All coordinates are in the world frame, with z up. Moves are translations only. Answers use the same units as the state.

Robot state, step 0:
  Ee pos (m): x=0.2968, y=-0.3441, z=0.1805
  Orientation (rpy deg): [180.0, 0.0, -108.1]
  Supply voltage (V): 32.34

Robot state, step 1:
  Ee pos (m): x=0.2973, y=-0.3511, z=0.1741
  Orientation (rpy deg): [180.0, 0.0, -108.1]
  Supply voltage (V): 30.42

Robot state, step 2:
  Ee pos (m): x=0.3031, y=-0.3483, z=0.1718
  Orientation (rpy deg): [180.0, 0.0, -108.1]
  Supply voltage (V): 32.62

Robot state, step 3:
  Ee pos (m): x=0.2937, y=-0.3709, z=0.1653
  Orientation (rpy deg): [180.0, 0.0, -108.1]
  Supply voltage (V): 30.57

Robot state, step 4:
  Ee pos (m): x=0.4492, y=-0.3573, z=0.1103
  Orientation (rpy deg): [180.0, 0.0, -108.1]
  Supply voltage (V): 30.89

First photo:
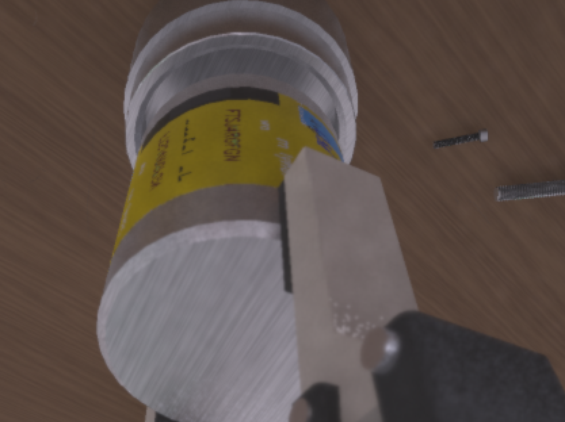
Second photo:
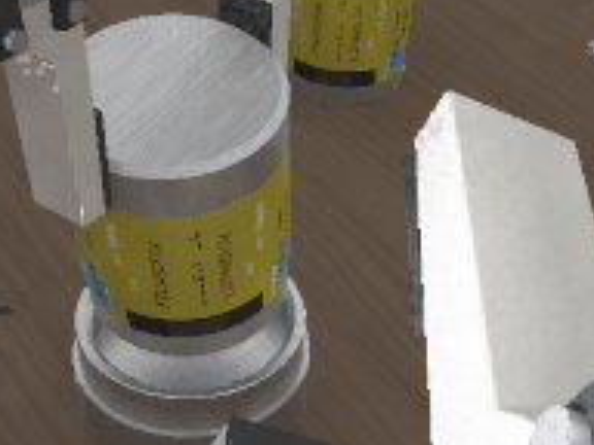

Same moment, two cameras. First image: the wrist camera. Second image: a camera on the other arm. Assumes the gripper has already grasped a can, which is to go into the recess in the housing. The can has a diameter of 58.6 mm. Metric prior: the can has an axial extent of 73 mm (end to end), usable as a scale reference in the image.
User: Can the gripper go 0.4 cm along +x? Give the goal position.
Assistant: x=0.4532, y=-0.3573, z=0.1103

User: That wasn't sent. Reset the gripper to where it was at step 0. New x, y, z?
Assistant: x=0.2968, y=-0.3441, z=0.1805
